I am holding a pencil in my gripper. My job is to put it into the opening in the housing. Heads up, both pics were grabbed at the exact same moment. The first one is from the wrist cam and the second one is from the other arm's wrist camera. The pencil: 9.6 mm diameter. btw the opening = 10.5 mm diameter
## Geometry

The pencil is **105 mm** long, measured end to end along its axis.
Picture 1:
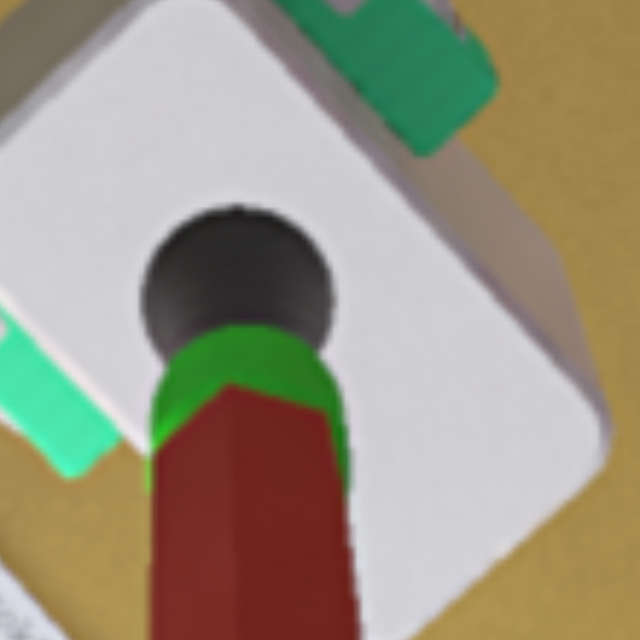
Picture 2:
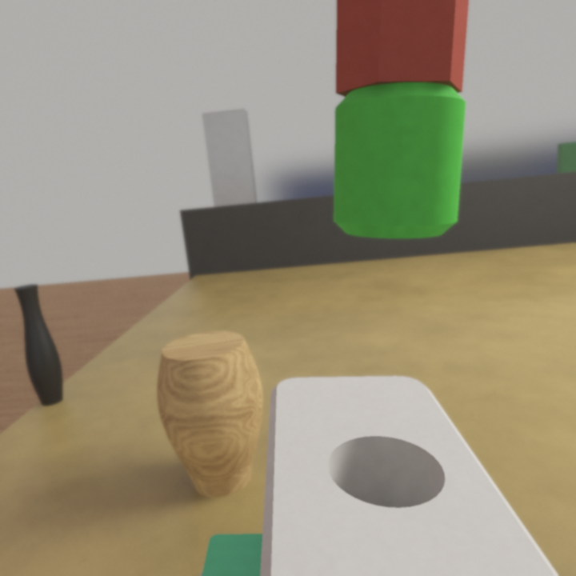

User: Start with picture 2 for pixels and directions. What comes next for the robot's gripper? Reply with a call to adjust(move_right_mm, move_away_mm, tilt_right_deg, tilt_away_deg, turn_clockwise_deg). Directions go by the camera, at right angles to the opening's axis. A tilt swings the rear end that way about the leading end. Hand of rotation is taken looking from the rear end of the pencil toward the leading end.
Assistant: adjust(0.2, -0.1, 0, 0, 0)
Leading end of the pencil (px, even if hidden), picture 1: [247, 416]
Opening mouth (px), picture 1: [238, 302]
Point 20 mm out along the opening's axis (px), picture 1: [242, 408]
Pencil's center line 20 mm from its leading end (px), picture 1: [254, 542]
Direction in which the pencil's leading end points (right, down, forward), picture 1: [-0.04, -0.44, 0.90]
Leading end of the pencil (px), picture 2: [392, 232]
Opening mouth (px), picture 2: [384, 467]
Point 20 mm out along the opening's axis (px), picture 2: [394, 251]
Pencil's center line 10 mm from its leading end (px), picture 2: [398, 100]
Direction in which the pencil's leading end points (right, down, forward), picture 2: [0.01, 0.97, 0.23]
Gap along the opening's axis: 22 mm
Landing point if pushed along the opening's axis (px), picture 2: [382, 466]
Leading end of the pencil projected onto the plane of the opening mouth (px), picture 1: [242, 302]
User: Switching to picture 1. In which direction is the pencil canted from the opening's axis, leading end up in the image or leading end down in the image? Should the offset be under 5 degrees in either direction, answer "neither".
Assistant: neither
